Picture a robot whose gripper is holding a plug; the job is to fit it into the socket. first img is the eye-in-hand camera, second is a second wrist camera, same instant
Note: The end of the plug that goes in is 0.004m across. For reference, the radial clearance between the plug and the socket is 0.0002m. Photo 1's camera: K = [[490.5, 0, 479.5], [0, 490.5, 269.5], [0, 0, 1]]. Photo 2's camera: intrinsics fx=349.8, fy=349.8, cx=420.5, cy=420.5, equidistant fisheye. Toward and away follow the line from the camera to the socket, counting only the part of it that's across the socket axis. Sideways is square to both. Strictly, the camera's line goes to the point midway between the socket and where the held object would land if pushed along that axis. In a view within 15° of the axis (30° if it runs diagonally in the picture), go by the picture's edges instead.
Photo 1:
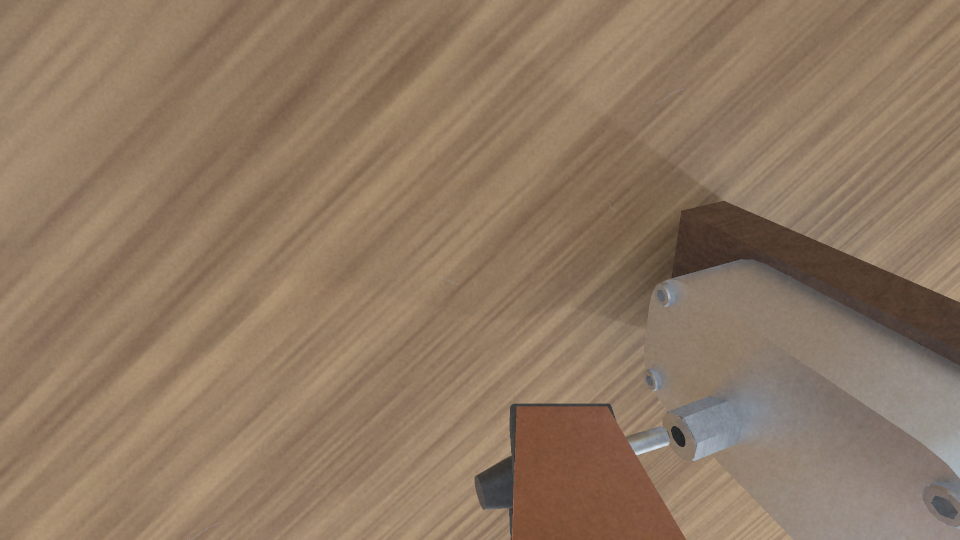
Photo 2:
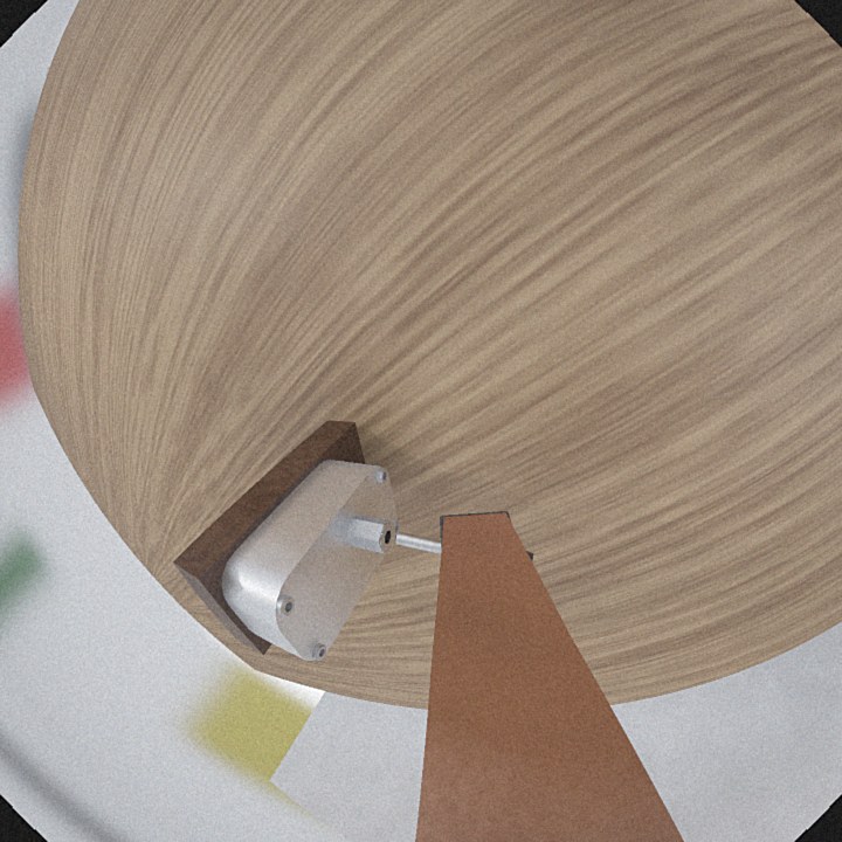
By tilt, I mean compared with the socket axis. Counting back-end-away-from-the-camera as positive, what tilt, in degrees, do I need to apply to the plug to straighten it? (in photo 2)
-3 degrees
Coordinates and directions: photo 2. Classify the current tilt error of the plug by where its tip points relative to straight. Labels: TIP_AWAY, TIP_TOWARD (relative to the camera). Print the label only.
TIP_TOWARD
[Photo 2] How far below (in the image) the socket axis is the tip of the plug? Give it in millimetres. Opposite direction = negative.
-0.5
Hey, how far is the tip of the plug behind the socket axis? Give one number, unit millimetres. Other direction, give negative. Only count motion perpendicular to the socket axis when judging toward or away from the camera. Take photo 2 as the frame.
+1.0
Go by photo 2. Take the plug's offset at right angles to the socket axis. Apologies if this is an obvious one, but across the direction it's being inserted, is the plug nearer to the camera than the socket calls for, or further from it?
further
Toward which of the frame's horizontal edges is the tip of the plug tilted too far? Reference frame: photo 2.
Toward the top edge
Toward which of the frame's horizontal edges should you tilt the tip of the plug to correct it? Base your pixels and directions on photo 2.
Toward the bottom edge
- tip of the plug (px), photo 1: [665, 435]
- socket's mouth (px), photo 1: [678, 436]
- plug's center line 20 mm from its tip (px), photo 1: [580, 461]
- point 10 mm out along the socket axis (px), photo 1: [637, 452]
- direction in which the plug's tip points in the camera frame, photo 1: [0.94, -0.16, 0.29]
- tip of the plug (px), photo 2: [396, 537]
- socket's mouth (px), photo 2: [387, 537]
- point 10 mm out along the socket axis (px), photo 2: [418, 543]
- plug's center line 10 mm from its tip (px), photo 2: [427, 544]
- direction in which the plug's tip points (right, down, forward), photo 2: [-0.94, -0.11, 0.32]
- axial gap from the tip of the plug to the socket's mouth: 2.5 mm
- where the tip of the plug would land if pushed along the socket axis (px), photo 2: [389, 535]
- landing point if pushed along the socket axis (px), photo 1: [675, 431]
